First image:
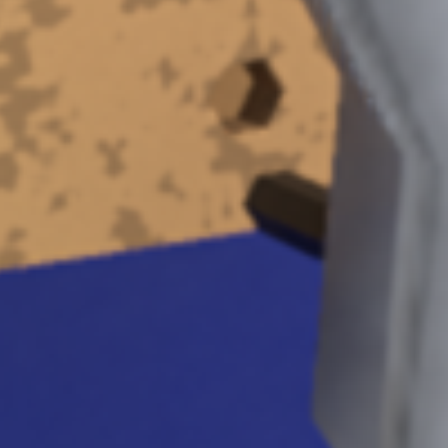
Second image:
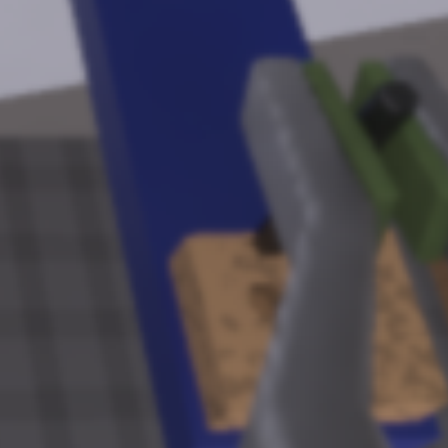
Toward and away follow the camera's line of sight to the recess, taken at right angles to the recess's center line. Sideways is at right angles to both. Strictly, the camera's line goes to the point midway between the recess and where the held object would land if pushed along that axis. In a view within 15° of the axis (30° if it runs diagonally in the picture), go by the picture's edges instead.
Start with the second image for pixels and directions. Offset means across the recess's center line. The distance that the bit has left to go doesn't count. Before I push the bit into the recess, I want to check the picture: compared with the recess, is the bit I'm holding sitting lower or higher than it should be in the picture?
higher
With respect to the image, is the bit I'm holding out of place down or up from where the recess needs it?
up
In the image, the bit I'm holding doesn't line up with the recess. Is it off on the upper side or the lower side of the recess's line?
upper
